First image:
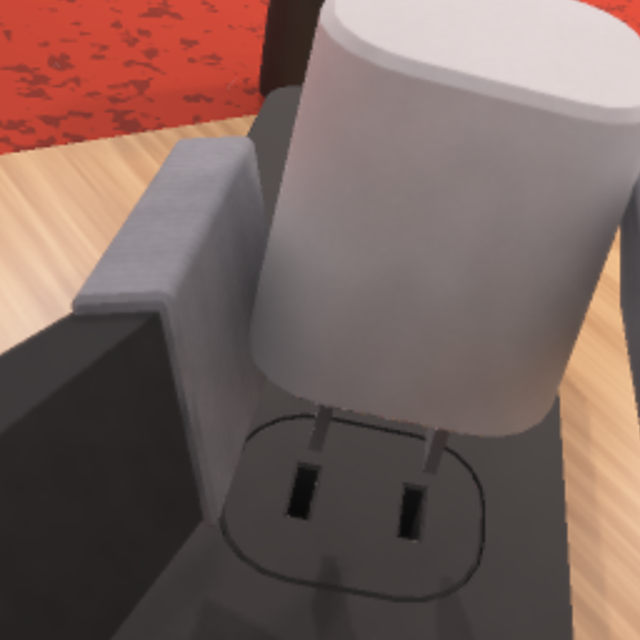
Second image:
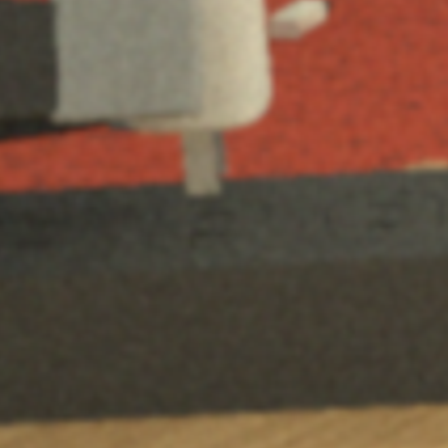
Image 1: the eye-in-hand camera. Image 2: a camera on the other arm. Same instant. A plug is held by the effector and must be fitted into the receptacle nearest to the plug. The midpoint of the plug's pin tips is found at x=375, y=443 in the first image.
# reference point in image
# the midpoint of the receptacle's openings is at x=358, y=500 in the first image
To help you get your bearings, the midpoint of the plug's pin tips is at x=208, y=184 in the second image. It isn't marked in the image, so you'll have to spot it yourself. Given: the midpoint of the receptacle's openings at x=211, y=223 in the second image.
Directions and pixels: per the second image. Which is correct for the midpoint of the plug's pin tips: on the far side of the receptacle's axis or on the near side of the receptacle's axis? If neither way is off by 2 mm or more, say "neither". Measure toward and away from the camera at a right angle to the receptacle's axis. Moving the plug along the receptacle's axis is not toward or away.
neither
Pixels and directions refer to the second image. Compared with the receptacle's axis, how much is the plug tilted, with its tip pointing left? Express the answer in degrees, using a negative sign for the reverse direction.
0
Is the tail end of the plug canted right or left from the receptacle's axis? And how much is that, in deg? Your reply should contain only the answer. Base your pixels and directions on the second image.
0°
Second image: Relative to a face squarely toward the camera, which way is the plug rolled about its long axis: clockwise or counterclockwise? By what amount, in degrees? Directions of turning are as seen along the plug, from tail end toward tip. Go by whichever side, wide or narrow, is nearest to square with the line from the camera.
Can't tell exactly from this view: somewhere between 29° clockwise and 1° counterclockwise. A closer look or another angle would help.
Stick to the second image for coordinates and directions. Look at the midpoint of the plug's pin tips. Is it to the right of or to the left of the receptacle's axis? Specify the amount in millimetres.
0.0 mm
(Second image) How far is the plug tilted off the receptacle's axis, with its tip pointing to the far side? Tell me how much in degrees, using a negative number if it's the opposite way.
0
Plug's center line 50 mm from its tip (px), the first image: x=493, y=47
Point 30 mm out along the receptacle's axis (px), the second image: x=198, y=85
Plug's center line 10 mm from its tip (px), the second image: x=203, y=138
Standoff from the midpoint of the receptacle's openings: 8.7 mm
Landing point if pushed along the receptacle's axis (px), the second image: x=211, y=223
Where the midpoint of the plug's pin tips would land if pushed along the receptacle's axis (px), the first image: x=358, y=500
